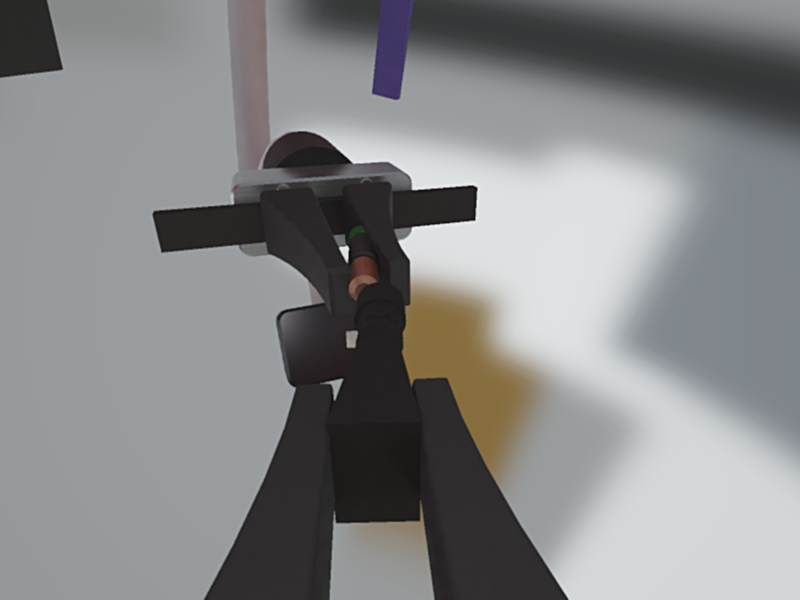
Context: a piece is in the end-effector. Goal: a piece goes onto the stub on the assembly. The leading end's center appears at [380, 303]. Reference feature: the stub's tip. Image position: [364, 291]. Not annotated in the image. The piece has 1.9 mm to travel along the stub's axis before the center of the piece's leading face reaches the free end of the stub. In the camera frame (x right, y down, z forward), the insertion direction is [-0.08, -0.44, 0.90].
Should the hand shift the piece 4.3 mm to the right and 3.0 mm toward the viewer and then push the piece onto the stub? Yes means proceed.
No. That move goes the wrong way. Swing the piece's back end 3° to the right, pivoting on its leading end. Shift the piece 4.3 mm to the left and 3.0 mm toward the viewer. Then push it straight on.
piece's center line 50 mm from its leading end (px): [377, 428]
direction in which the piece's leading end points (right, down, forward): [-0.02, -0.44, 0.90]
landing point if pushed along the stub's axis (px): [380, 300]
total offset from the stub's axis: 5.2 mm
